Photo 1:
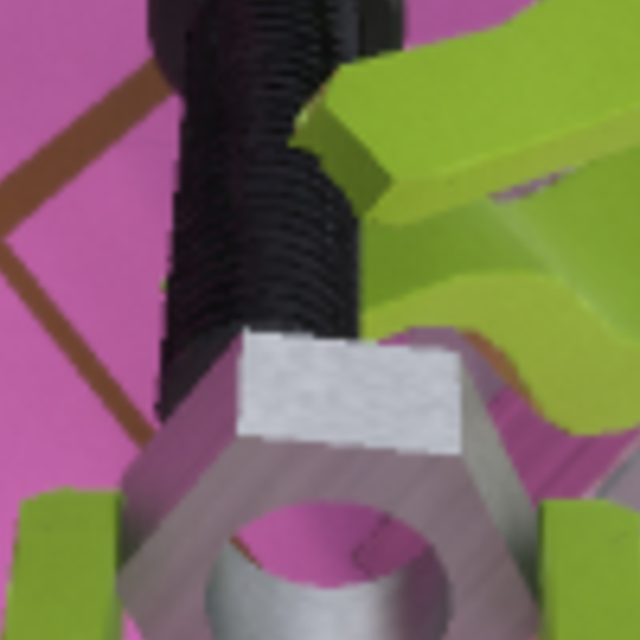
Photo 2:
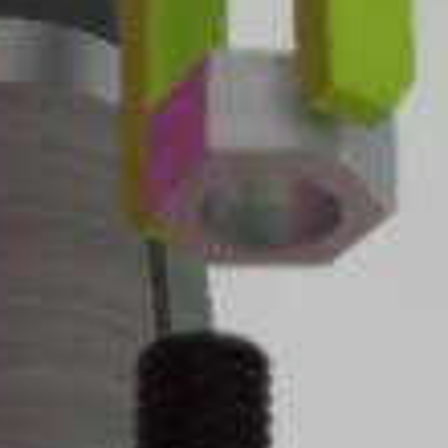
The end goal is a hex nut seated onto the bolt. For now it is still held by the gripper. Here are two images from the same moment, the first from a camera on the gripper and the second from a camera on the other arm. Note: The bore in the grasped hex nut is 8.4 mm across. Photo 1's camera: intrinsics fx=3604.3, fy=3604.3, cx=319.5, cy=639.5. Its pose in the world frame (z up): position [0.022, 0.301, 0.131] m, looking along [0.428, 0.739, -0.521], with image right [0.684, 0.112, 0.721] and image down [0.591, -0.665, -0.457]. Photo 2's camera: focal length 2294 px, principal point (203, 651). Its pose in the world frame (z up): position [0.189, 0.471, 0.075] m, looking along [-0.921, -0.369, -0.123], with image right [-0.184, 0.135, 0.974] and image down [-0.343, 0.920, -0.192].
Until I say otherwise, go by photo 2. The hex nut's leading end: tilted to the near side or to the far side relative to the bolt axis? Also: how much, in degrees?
0°
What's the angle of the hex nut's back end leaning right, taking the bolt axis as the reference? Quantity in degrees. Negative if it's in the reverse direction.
0
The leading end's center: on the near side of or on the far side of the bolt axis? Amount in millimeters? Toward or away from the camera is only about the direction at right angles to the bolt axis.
0.5 mm to the near side
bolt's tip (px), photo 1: (257, 414)
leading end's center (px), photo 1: (329, 491)
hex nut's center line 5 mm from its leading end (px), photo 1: (328, 572)
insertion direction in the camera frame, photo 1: [0.01, -0.60, 0.80]
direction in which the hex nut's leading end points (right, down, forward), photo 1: [0.01, -0.59, 0.81]
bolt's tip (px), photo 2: (203, 360)
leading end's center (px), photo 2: (271, 213)
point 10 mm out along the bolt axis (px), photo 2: (203, 208)
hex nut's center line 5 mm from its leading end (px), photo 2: (271, 140)
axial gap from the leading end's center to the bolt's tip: 9.3 mm
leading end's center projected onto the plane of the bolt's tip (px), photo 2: (272, 355)
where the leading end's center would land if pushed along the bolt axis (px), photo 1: (332, 351)
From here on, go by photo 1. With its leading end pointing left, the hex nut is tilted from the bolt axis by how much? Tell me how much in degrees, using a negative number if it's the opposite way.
0
